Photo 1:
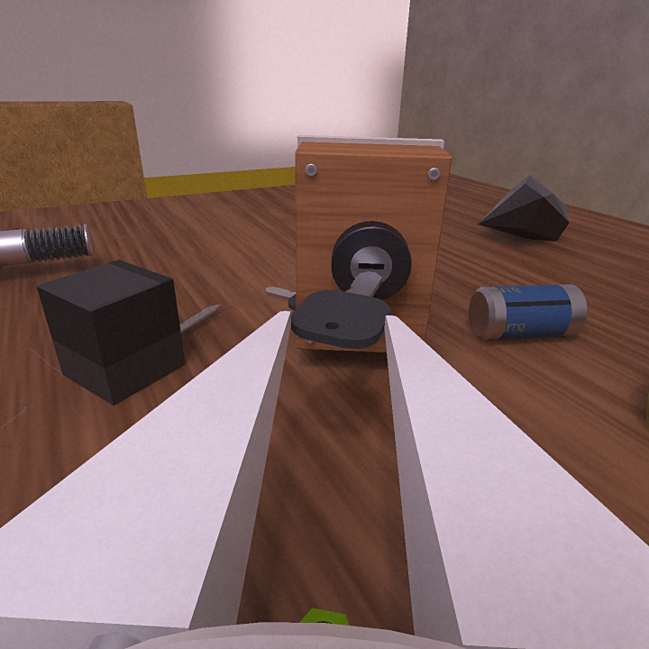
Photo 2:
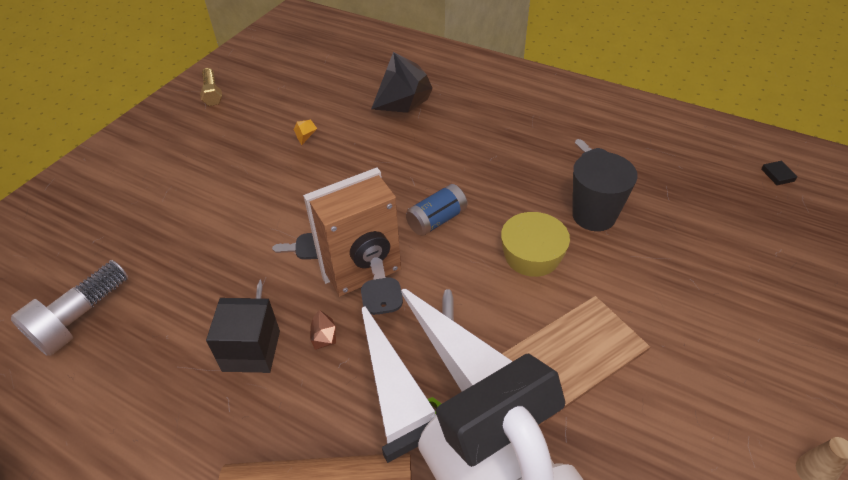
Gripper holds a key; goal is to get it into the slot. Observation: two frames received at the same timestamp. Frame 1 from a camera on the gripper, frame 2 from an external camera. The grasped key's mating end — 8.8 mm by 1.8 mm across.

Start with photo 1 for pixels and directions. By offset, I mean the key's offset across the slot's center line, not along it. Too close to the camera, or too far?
Too far.

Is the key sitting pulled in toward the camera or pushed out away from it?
Pushed out away from the camera, 2 mm.

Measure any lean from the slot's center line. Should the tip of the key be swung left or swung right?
It should be swung left.
